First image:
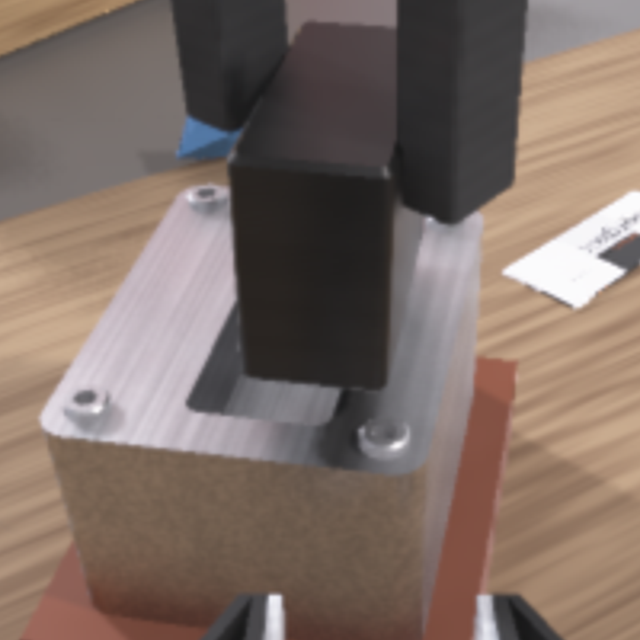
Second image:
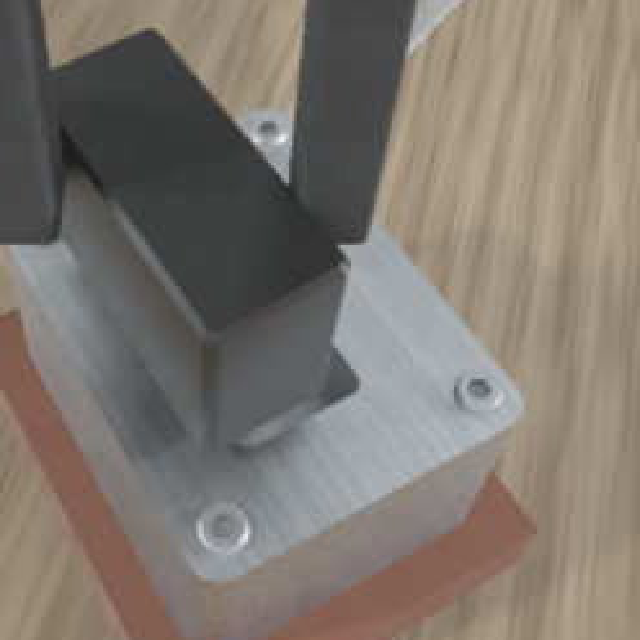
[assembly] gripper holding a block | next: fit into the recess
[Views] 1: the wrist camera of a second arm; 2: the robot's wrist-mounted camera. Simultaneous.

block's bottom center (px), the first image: [340, 297]
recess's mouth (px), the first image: [294, 321]
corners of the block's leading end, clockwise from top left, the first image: [308, 220], [418, 230], [379, 392], [246, 378]
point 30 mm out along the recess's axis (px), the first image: [278, 112]
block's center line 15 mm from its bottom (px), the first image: [340, 194]
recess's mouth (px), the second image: [222, 298]
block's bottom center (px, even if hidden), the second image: [182, 301]
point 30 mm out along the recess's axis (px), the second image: [230, 152]
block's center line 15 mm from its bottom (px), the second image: [180, 237]
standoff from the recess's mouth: 4.3 mm
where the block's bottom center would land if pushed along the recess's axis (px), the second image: [182, 319]
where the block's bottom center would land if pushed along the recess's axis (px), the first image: [341, 324]

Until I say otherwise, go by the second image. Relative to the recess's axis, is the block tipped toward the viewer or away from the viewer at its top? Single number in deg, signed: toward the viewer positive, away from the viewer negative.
2.8

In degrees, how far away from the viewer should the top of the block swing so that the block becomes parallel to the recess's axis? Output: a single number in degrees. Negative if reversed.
2.8

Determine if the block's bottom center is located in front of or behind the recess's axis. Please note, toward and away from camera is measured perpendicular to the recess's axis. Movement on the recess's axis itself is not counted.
in front

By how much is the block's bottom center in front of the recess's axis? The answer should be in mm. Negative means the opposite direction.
3.5

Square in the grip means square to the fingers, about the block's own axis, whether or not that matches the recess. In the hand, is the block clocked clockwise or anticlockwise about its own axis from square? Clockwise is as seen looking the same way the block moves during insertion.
anticlockwise

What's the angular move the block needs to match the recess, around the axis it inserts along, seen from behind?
2.4 degrees clockwise

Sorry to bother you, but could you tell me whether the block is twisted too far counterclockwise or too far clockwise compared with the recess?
Counterclockwise

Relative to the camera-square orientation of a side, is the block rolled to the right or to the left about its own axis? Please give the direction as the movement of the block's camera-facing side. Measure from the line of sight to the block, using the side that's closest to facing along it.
right

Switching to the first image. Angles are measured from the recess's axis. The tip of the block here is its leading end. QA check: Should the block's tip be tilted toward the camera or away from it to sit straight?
The tip should be tilted 1.6° away from the camera.

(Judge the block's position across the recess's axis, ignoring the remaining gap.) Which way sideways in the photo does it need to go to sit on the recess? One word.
left
